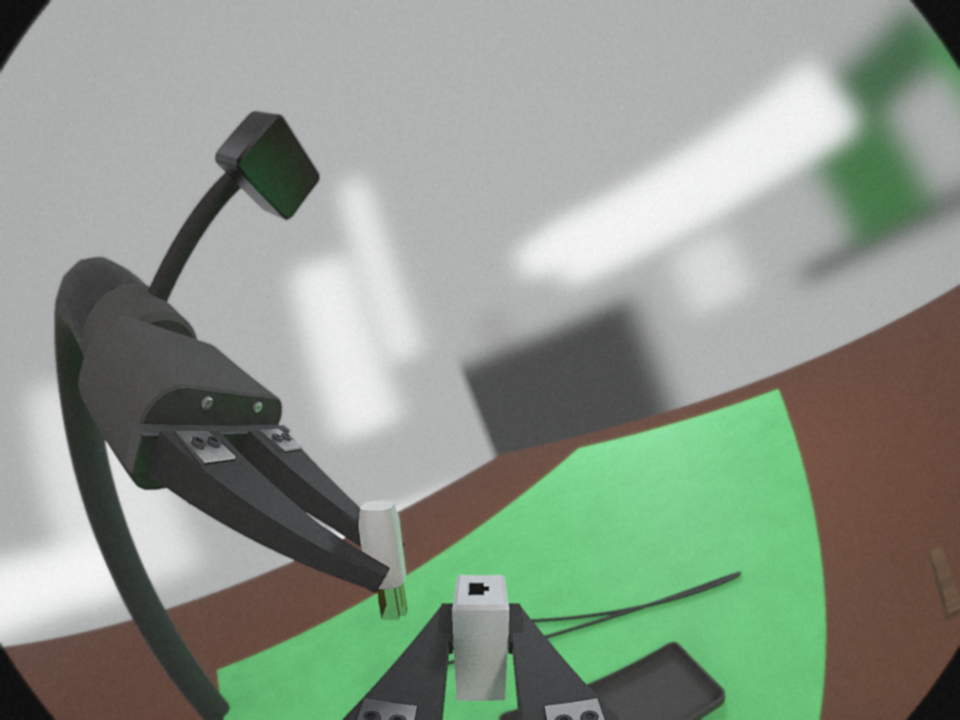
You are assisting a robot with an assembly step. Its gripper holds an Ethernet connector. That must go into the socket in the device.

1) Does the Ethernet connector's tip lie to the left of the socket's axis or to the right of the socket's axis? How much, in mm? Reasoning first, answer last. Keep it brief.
Leading end at (392, 612), socket at (476, 588)
Gap along the axis ≈ 0.9 mm
Pushed straight in, it lands at (393, 614)
Its miss has a component of 84.6 px to the left
Scale that way ≈ 2.48 px/mm
Offset = 84.6 / 2.48 = 34.1 mm
Answer: 34.1 mm left

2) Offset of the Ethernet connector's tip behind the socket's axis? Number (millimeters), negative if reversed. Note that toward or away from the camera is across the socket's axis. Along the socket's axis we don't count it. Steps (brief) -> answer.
Leading end at (392, 612), socket at (476, 588)
Gap along the axis ≈ 0.9 mm
Pushed straight in, it lands at (393, 614)
Its miss has a component of 24.7 px toward the viewer
Scale that way ≈ 1.23 px/mm
Offset = 24.7 / 1.23 = 20.1 mm
Answer: -20.1

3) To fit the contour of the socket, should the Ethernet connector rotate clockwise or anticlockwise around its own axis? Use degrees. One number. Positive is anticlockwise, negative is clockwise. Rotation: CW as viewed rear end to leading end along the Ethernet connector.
-4
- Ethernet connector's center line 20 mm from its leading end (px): (385, 568)
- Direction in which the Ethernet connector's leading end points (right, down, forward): [0.07, 0.98, -0.16]
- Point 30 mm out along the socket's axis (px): (476, 528)
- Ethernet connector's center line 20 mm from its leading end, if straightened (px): (388, 569)
